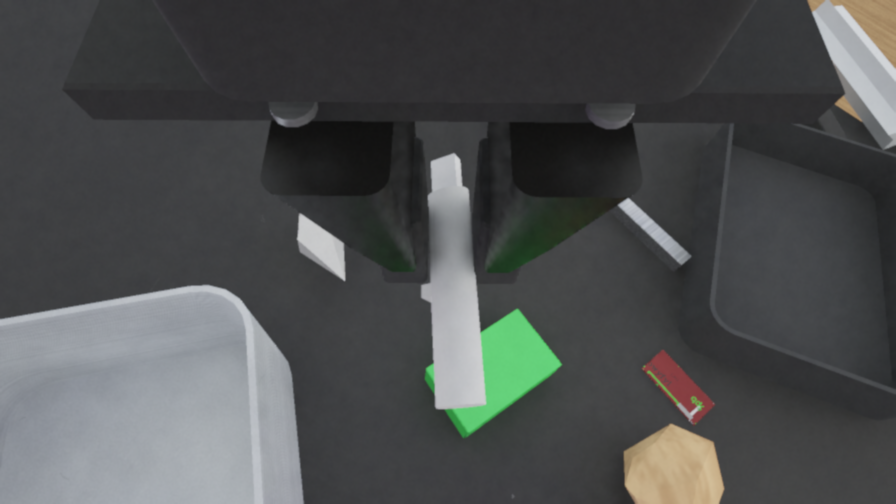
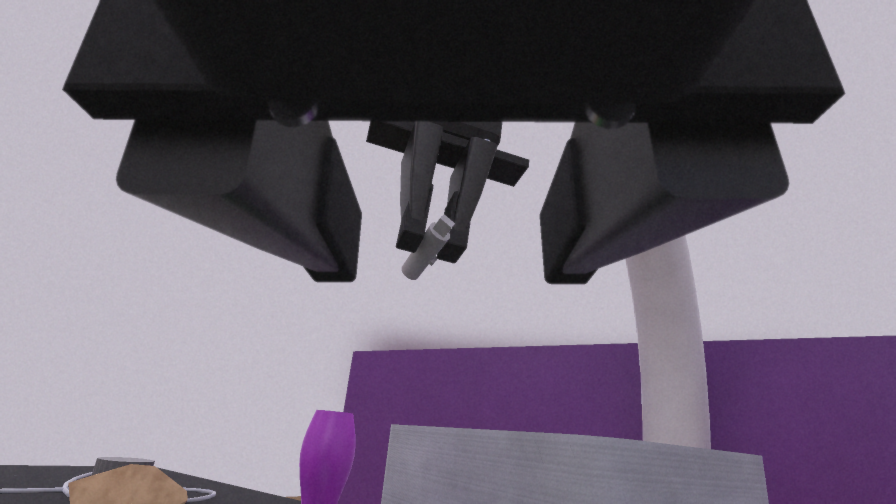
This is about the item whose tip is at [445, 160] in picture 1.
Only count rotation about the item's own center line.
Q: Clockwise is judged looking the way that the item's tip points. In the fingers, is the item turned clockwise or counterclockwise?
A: Counterclockwise
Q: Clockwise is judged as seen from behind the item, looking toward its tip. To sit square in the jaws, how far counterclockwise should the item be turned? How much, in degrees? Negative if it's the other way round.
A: -27.2
